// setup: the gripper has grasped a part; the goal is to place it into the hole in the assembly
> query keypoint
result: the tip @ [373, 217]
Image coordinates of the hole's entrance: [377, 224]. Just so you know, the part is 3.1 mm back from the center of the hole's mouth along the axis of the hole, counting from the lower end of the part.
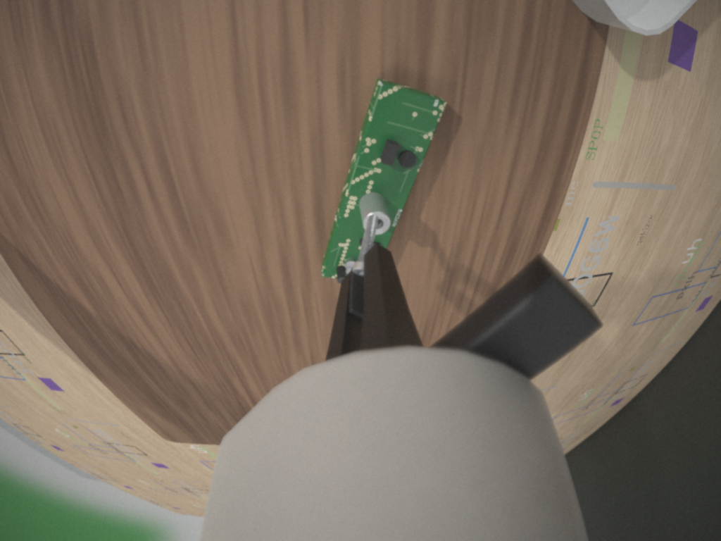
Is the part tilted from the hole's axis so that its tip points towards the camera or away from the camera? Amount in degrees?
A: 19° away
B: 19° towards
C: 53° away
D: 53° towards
B
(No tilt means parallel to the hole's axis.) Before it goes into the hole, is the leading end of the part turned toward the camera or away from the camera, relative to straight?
toward
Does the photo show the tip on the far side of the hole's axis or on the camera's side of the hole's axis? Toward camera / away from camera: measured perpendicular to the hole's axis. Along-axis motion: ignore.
camera's side
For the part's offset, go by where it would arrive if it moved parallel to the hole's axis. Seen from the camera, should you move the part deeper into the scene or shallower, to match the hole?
Deeper
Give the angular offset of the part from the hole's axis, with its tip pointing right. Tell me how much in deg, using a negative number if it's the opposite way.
22
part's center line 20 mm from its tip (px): [362, 263]
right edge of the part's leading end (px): [378, 217]
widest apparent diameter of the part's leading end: 10 px
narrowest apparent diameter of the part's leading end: 6 px
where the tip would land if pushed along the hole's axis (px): [372, 212]
